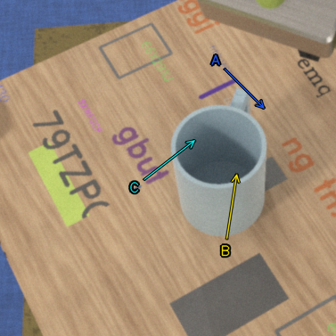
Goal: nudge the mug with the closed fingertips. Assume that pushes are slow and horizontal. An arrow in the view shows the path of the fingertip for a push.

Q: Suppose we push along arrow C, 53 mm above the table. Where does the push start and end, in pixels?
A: From [144, 179] to [194, 140]

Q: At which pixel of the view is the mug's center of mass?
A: [223, 170]

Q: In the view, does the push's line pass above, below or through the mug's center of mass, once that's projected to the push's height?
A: Above it

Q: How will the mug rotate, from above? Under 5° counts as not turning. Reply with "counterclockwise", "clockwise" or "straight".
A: clockwise
